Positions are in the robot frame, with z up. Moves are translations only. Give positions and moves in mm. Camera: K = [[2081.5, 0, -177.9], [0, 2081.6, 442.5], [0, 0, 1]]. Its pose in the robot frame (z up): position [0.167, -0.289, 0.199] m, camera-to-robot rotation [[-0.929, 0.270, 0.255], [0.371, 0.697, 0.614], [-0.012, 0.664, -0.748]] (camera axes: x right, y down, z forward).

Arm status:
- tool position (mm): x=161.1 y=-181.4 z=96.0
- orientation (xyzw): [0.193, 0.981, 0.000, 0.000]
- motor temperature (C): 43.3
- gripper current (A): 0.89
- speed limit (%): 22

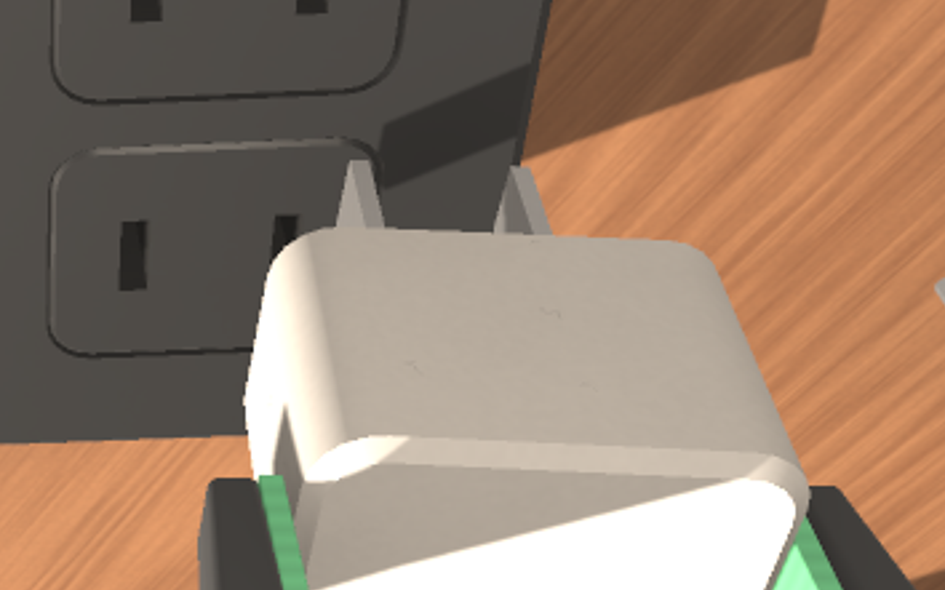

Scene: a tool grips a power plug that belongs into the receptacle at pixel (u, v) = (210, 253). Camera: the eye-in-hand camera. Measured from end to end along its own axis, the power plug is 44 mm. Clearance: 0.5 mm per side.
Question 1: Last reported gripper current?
0.89 A
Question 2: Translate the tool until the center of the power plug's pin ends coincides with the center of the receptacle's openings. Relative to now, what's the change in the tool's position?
x=18.3 y=1.5 z=-2.8
